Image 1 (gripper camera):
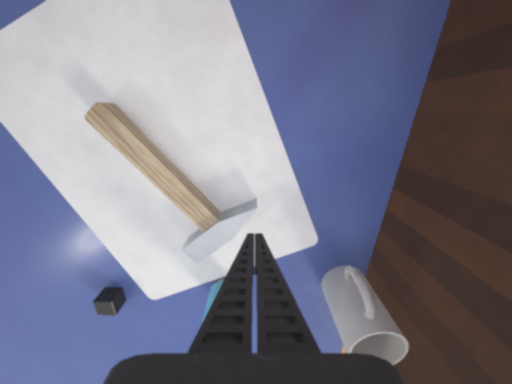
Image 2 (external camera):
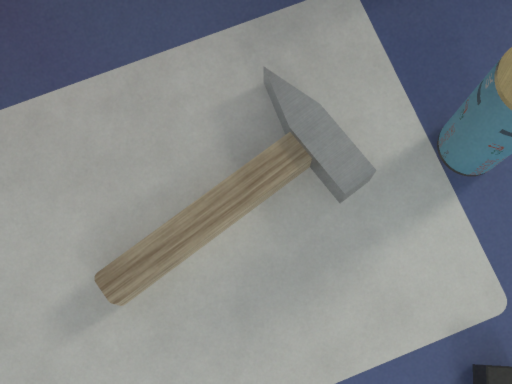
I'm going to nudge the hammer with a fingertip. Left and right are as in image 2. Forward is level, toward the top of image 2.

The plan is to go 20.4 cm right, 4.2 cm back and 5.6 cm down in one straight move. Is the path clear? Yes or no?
No
